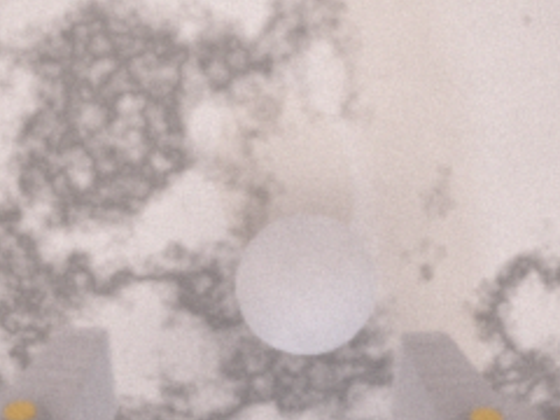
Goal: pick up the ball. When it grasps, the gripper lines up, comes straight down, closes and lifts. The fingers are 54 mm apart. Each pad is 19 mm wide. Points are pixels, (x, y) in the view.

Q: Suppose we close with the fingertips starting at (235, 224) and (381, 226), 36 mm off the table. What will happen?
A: It slips out as the fingers close.
